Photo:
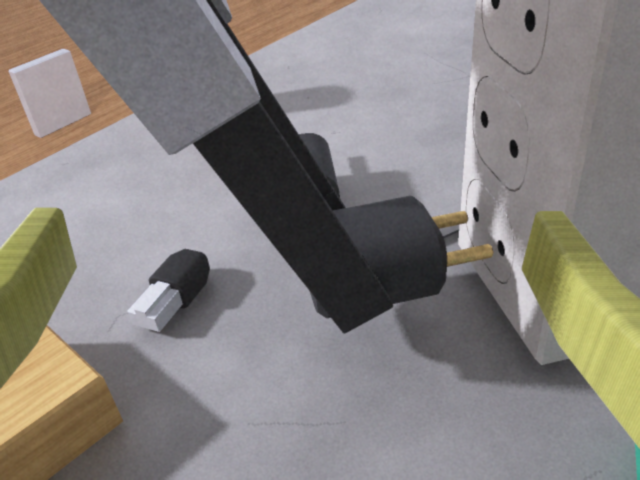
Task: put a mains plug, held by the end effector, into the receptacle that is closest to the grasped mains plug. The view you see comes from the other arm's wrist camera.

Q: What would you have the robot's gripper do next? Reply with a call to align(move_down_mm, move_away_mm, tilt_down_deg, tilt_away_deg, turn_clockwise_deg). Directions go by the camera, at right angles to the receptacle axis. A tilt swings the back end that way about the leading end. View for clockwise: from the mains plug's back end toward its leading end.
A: align(-0.1, 0.1, 0, 0, 0)
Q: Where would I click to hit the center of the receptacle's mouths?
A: [487, 230]
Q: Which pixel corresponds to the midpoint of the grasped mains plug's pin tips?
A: [478, 232]
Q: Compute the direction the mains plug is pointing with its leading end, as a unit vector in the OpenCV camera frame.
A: [0.97, -0.20, 0.12]
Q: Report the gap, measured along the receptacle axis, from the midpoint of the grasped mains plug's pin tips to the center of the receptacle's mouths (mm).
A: 3.4 mm
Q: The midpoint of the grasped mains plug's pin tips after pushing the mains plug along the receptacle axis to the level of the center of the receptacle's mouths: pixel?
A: [488, 230]
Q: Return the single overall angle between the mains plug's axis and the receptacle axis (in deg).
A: 0°
